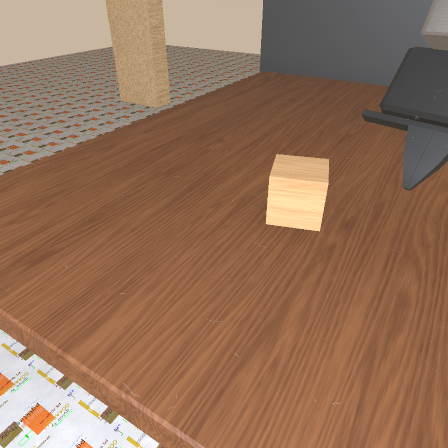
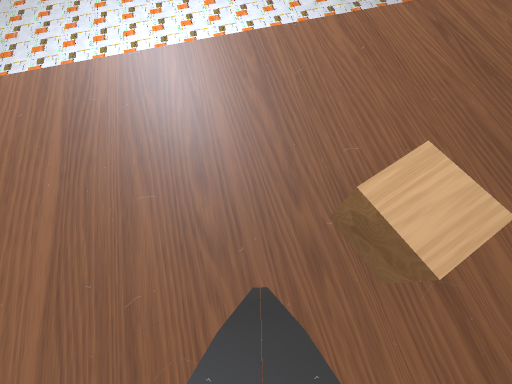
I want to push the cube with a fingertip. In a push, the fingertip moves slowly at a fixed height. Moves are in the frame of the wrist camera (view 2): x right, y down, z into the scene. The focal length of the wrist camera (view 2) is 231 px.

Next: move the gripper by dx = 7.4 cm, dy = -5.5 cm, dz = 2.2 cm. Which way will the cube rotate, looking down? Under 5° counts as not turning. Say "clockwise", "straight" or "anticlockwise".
clockwise

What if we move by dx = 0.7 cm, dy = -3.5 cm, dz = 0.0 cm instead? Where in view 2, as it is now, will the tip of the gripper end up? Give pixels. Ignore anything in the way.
[275, 209]

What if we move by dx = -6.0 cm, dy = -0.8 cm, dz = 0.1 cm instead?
[122, 270]
